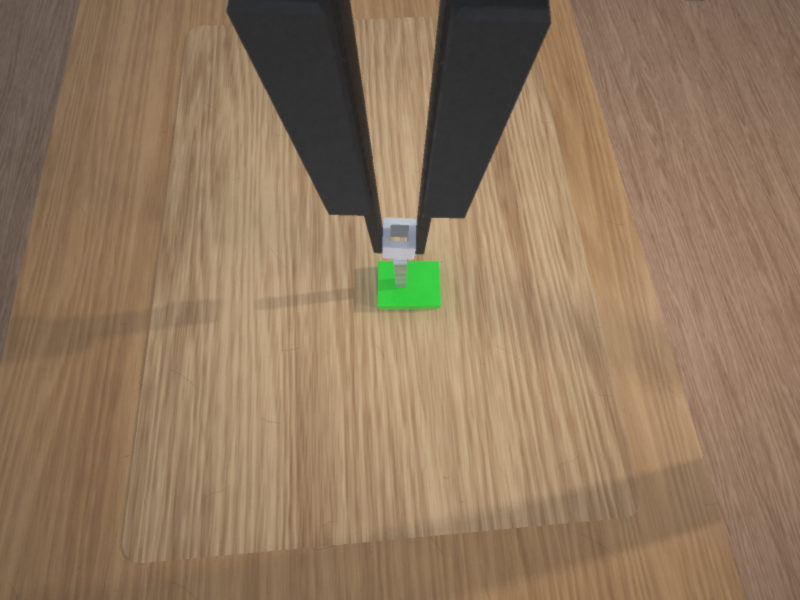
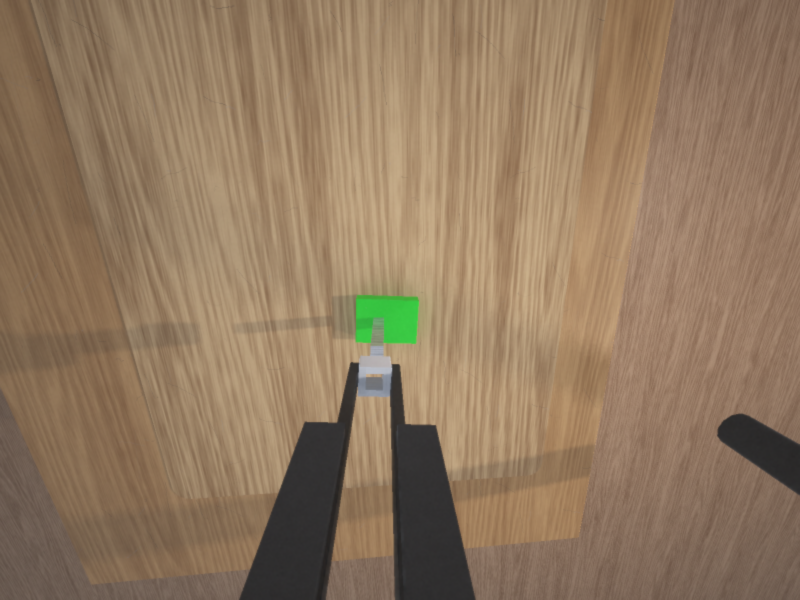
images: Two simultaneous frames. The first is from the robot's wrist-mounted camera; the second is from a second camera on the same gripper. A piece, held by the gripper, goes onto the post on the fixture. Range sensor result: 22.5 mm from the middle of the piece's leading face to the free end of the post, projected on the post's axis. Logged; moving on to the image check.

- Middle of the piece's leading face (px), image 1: [398, 244]
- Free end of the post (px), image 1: [400, 258]
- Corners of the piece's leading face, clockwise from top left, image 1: [383, 230], [414, 231], [413, 259], [382, 258]
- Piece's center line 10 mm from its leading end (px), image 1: [399, 236]
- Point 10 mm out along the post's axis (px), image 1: [400, 252]
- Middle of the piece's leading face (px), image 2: [374, 369]
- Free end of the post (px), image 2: [376, 352]
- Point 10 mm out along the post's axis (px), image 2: [376, 359]
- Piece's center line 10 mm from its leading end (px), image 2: [374, 378]
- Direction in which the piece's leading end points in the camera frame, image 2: [-0.12, -0.24, 0.96]
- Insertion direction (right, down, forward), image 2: [-0.07, -0.27, 0.96]
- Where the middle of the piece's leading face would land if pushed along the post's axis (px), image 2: [375, 352]
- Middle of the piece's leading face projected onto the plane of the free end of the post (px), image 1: [399, 259]
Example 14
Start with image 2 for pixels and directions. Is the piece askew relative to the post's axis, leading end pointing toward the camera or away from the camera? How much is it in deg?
Away, 2°
